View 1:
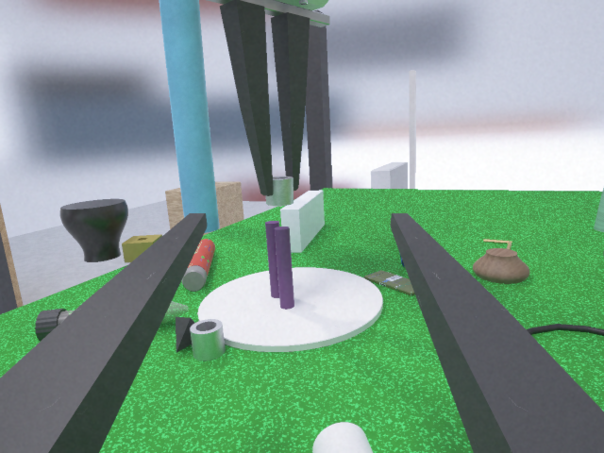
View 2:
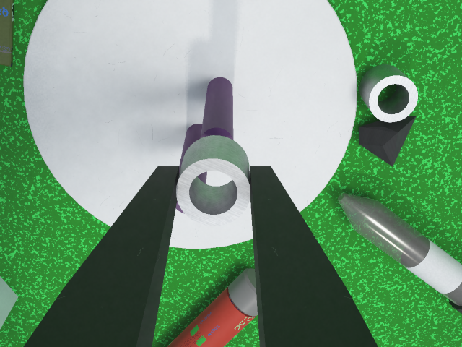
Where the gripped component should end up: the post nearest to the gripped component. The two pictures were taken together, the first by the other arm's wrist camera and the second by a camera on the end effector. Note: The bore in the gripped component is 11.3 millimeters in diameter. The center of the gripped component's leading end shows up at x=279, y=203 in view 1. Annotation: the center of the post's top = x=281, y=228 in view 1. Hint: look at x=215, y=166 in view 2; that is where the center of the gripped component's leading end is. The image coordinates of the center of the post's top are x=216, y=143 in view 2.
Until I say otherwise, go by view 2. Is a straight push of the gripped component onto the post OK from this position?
Yes. It's lined up and straight, so slide it straight on.
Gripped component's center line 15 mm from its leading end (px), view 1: x=279, y=179
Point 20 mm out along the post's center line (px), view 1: x=279, y=197
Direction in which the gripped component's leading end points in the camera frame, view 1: [0.02, 0.97, 0.23]
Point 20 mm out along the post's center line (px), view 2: x=214, y=173
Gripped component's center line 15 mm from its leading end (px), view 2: x=213, y=191
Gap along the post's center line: 16.1 mm
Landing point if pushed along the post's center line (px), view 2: x=217, y=143
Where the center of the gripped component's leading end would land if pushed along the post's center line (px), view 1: x=281, y=228

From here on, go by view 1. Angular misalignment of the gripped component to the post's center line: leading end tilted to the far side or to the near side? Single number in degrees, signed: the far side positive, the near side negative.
1.0
